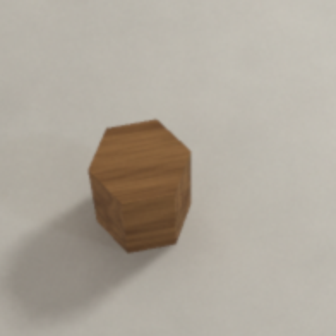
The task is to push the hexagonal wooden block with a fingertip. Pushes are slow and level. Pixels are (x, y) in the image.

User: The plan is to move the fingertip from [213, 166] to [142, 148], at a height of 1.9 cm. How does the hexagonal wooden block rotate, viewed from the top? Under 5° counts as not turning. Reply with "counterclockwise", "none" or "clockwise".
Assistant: counterclockwise
